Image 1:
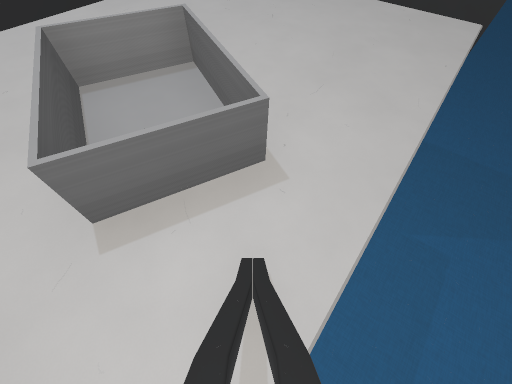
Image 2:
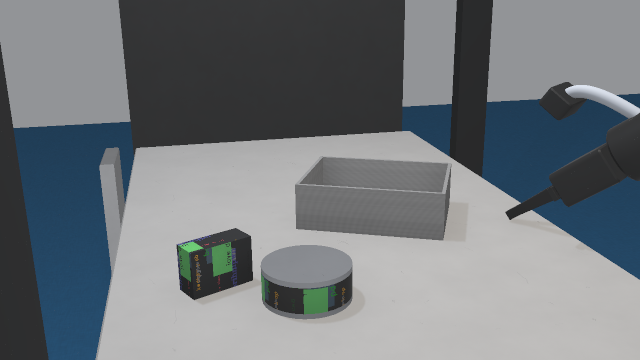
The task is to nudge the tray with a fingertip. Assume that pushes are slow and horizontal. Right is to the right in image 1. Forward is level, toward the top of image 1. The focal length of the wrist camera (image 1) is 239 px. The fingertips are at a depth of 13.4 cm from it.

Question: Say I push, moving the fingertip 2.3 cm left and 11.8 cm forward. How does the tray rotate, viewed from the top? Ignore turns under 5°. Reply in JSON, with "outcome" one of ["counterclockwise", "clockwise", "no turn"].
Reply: {"outcome": "counterclockwise"}

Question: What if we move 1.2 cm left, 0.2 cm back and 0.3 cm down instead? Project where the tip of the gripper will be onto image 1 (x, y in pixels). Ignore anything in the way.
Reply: [231, 271]

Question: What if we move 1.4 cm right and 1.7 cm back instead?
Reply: [280, 299]

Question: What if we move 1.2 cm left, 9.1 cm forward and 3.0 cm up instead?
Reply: [236, 118]

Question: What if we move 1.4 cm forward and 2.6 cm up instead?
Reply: [253, 223]
